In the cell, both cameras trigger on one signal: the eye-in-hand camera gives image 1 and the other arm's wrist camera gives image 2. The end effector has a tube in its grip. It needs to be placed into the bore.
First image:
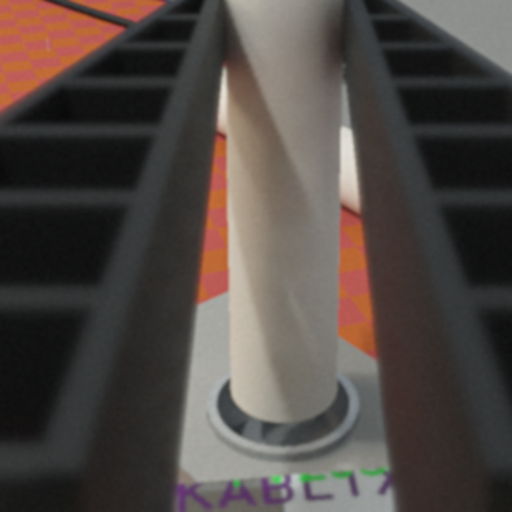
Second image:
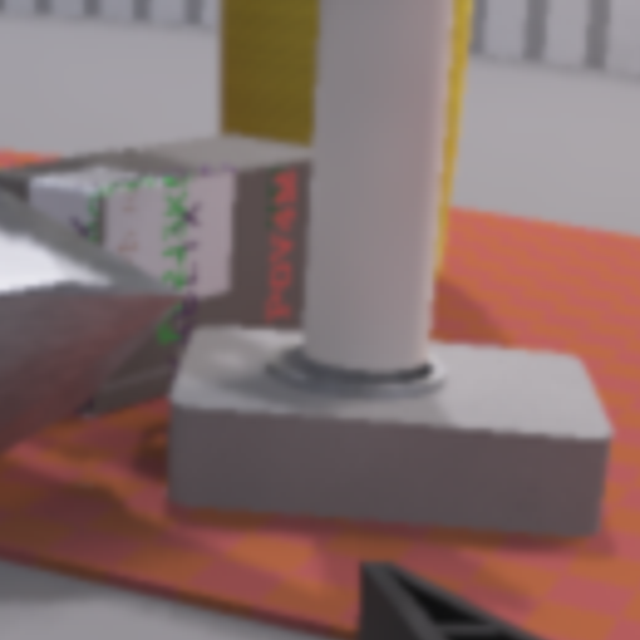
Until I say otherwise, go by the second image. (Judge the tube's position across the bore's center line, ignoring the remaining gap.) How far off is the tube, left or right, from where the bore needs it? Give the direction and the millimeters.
1 mm right
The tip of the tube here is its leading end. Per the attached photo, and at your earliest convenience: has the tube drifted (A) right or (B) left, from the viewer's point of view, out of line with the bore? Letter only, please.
A
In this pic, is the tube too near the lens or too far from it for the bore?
Too near
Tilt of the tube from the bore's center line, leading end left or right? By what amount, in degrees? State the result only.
0°
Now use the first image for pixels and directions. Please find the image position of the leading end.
(284, 387)
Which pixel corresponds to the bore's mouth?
(283, 401)
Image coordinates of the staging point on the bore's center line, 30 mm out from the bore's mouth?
(283, 239)
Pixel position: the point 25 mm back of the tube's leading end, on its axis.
(284, 254)
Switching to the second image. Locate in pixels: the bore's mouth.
(356, 362)
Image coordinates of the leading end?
(364, 353)
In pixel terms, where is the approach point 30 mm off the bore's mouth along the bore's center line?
(371, 149)
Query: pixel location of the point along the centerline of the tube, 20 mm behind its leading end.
(374, 211)
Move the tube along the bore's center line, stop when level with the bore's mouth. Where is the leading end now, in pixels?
(363, 364)
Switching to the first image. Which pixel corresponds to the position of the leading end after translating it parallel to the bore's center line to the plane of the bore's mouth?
(284, 395)
